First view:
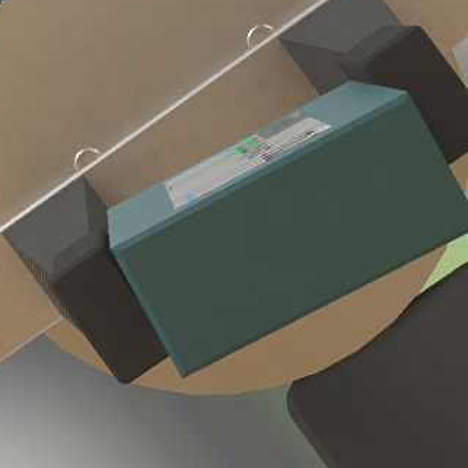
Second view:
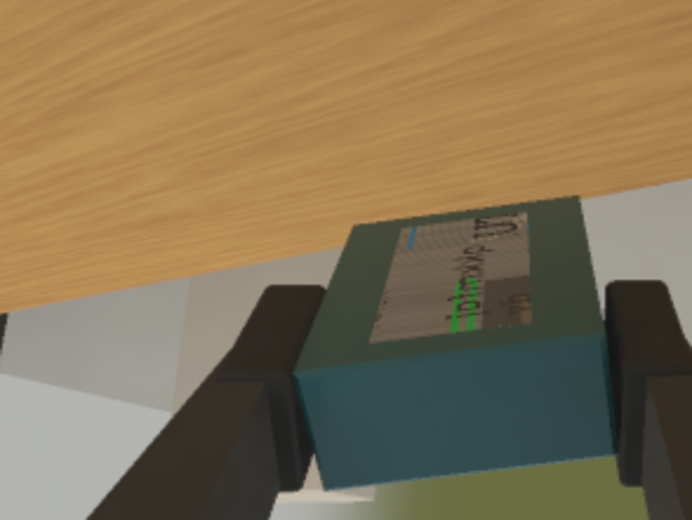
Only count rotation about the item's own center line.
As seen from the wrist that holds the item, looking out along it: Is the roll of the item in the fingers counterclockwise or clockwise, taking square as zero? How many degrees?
7 deg counterclockwise
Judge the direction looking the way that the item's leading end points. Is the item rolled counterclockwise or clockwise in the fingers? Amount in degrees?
7 deg counterclockwise
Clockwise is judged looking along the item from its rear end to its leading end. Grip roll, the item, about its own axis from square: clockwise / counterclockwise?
Counterclockwise
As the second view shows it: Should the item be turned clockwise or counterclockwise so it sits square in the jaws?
Clockwise
